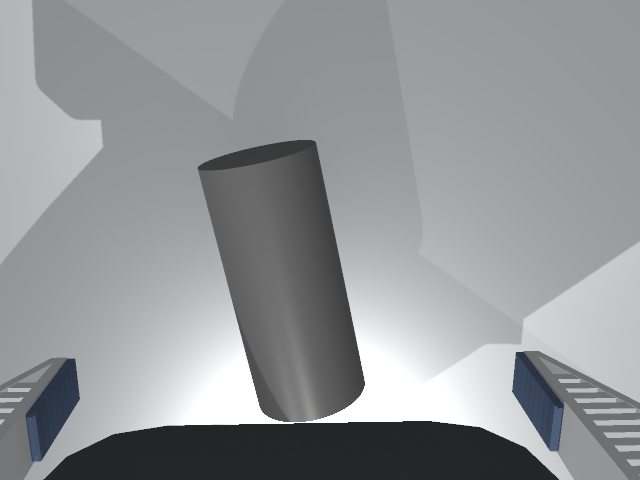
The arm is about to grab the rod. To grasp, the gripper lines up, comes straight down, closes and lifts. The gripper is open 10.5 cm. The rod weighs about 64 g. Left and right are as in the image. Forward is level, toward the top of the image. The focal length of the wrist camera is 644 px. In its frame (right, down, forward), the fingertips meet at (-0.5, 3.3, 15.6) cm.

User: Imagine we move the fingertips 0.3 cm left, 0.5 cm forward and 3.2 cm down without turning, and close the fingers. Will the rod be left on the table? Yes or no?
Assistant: Yes

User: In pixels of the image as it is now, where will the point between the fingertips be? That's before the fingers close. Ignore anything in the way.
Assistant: (287, 304)

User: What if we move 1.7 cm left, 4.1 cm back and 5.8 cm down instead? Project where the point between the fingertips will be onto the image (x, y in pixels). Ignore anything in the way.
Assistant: (250, 402)

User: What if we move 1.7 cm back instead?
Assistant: (299, 437)
